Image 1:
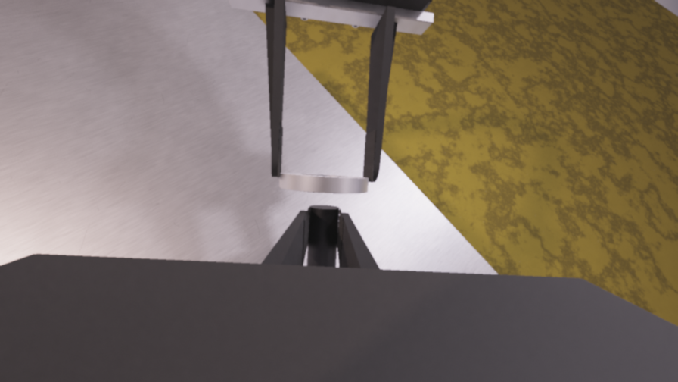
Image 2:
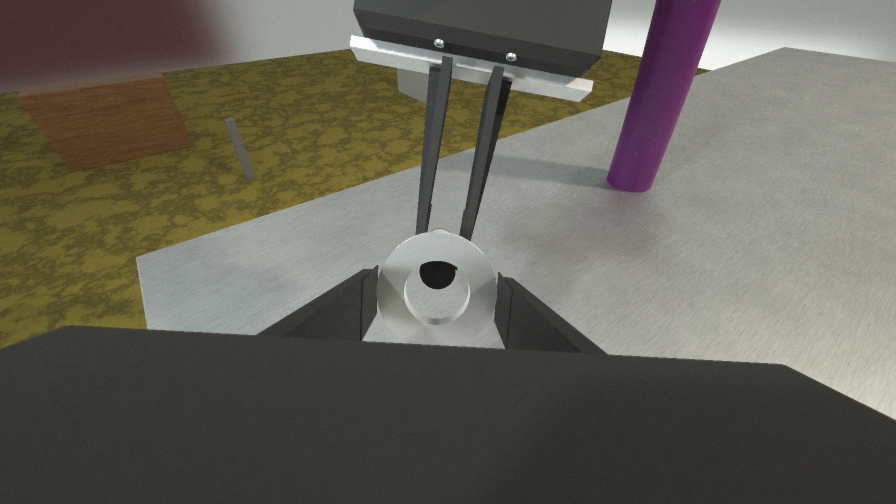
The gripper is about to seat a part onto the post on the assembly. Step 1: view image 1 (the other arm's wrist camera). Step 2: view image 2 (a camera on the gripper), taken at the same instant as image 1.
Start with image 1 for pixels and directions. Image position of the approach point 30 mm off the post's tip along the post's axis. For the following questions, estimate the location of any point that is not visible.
(327, 157)
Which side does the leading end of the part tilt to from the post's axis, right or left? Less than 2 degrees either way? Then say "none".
none
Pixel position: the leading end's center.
(324, 189)
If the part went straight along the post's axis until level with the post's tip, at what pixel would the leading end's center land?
(323, 205)
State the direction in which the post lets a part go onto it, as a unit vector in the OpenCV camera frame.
[-0.06, 1.00, 0.08]
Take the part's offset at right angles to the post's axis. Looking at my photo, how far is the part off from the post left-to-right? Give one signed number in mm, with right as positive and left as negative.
-1 mm
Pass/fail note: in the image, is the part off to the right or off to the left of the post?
Off to the left
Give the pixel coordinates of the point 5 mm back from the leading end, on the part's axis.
(324, 181)
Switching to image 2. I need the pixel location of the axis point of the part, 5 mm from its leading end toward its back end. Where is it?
(437, 291)
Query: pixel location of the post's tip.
(437, 271)
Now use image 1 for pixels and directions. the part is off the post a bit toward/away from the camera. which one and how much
away, 6 mm
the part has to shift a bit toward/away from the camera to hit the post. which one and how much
toward, 6 mm
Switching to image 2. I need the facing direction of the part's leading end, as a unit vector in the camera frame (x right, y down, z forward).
[-0.01, -0.15, 0.99]
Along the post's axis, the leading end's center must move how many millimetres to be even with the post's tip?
10 mm
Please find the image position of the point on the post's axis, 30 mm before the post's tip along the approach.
(436, 286)
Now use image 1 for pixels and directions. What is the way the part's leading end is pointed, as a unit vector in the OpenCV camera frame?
[-0.06, 1.00, 0.08]
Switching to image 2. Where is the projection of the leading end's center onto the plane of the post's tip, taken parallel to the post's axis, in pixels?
(437, 283)
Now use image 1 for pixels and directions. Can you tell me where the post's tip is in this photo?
(324, 206)
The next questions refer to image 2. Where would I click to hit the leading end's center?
(437, 288)
